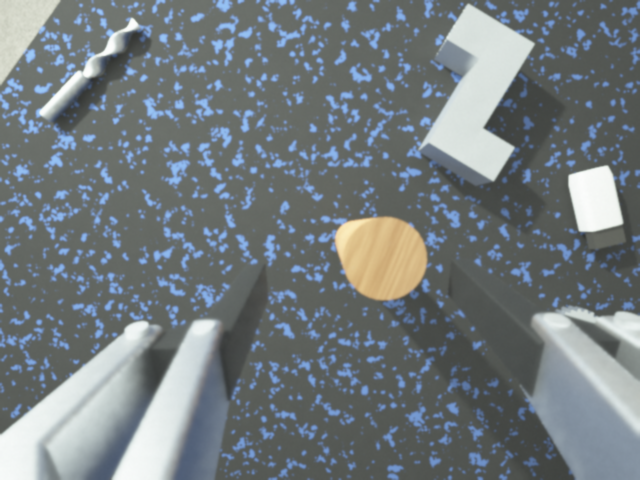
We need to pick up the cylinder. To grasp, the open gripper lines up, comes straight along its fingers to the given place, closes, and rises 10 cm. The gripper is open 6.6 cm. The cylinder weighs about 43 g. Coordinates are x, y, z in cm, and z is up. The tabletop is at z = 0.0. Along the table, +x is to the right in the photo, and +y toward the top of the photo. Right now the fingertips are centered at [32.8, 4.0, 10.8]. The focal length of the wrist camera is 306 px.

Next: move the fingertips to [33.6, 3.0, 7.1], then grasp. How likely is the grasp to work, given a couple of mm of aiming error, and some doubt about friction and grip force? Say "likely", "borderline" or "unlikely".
unlikely

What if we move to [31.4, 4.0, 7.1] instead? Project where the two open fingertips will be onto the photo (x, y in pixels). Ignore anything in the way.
[253, 267] and [389, 264]

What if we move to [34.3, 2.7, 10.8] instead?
[308, 316] and [491, 312]

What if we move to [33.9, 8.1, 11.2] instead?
[295, 165] and [488, 159]

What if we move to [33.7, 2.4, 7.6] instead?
[300, 302] and [441, 299]

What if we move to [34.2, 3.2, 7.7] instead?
[310, 287] and [452, 283]

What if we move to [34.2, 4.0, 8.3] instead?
[309, 271] and [458, 267]

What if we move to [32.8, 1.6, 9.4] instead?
[274, 332] and [433, 329]
